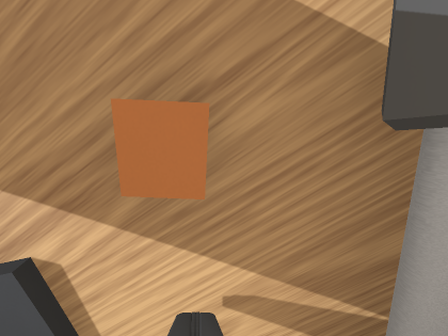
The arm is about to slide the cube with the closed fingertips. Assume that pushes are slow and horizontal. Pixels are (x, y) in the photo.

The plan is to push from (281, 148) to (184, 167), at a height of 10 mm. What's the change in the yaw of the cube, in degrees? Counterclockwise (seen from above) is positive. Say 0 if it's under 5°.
-23
